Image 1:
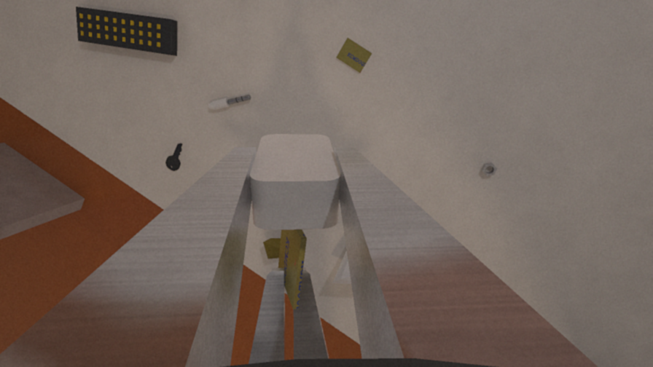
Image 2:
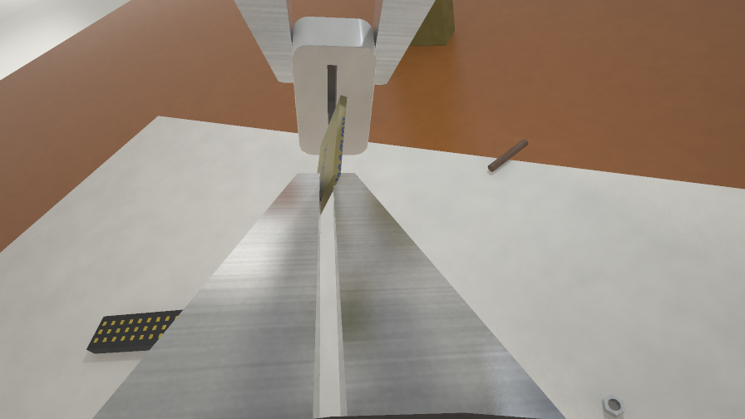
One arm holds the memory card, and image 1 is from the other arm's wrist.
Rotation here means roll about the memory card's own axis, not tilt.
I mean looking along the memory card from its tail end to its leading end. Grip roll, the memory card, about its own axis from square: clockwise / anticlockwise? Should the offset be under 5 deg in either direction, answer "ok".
Clockwise

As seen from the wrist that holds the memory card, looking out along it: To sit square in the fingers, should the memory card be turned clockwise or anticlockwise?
Anticlockwise

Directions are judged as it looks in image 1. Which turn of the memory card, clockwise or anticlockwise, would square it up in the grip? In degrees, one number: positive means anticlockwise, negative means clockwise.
-16
